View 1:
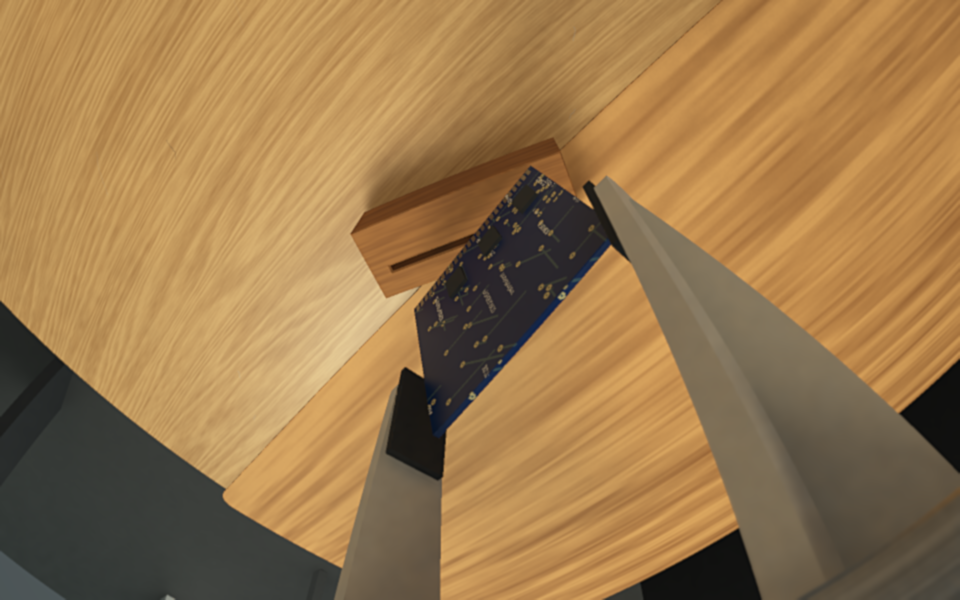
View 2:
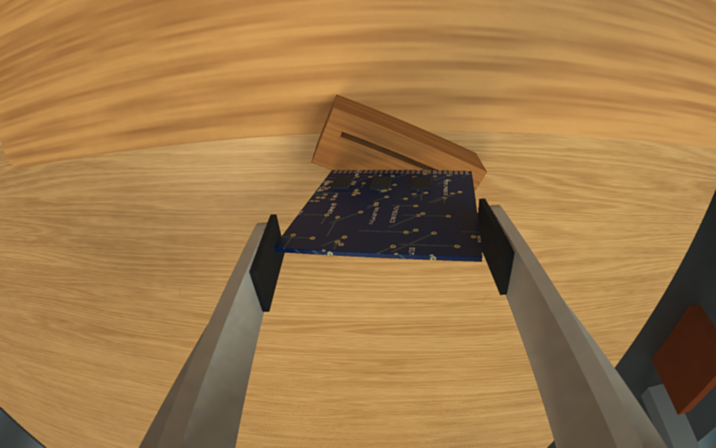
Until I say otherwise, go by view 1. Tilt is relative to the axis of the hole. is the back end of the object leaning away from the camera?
no
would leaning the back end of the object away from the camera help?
yes
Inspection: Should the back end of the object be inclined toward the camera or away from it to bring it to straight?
The back end should be inclined 5.5° away from the camera.
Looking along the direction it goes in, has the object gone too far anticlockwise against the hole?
Yes
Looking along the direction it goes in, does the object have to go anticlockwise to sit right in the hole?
No
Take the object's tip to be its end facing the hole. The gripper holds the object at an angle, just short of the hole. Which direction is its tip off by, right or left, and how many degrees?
Left, 11.2 degrees
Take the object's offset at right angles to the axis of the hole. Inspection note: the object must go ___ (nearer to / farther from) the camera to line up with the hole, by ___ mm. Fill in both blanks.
Farther from, 2.8 mm
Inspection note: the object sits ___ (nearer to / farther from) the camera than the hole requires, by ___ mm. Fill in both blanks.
Nearer to, 2.8 mm
